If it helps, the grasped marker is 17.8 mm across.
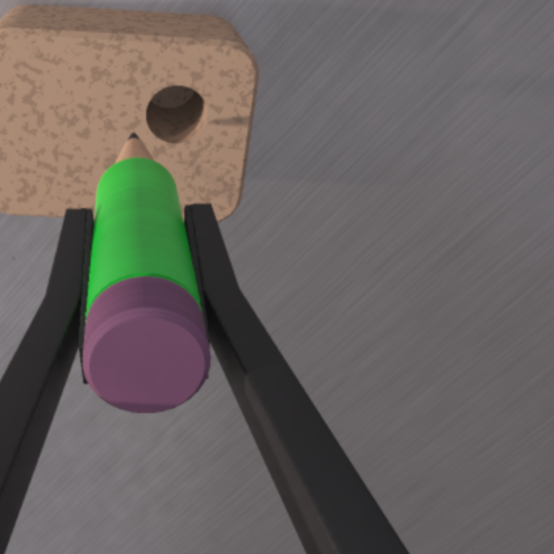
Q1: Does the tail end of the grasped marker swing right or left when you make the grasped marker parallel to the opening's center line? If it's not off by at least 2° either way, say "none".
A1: none
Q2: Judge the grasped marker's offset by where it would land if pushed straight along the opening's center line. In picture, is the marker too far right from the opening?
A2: No
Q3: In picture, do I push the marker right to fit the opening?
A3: Yes
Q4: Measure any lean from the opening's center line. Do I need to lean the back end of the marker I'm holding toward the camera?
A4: No.
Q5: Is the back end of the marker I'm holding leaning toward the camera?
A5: Yes.
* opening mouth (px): (176, 114)
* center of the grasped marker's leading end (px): (133, 135)
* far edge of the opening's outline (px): (179, 143)
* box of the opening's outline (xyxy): [145, 85, 207, 143]
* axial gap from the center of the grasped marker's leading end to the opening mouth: 0.0113 m
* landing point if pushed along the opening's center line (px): (133, 121)
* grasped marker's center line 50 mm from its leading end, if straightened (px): (136, 225)
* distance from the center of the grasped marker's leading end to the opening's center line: 0.0130 m
